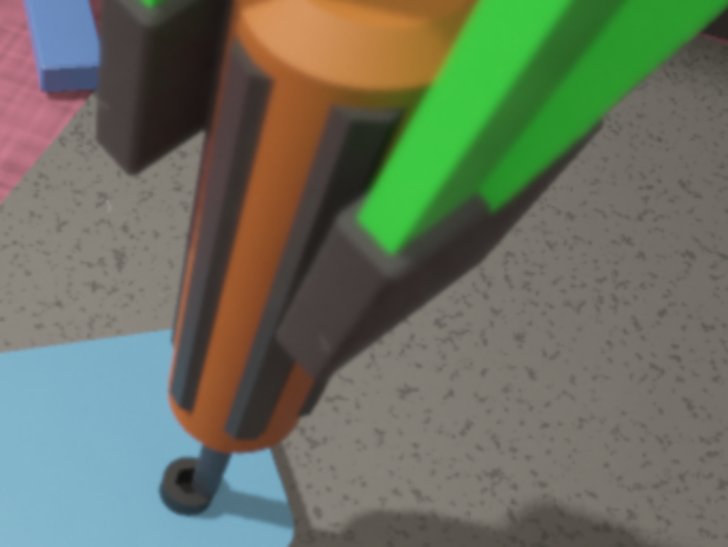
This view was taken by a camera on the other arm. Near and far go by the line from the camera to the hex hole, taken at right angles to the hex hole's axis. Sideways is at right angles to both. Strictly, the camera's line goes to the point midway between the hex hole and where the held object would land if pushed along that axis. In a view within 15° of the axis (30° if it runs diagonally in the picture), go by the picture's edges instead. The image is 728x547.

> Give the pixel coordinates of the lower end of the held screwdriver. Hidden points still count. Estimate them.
[205, 485]
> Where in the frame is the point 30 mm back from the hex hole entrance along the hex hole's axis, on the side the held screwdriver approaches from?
[220, 400]
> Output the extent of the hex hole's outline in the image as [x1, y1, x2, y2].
[175, 467, 205, 494]
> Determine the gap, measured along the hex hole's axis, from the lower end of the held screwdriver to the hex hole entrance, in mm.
0.3
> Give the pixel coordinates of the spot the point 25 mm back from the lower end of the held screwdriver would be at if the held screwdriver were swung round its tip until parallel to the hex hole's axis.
[232, 420]
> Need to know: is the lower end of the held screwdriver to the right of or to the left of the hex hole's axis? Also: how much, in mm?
3.1 mm right
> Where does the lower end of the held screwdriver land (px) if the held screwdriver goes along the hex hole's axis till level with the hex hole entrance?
[205, 485]
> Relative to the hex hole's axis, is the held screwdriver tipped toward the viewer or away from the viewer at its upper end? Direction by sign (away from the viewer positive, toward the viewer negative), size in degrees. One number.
-5
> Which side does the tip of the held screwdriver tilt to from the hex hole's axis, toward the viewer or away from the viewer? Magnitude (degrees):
5 degrees away
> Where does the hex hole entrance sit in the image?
[190, 480]
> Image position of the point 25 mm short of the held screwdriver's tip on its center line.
[224, 428]
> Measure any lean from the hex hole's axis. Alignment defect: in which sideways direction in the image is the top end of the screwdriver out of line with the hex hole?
Left
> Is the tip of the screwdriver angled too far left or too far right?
Too far right
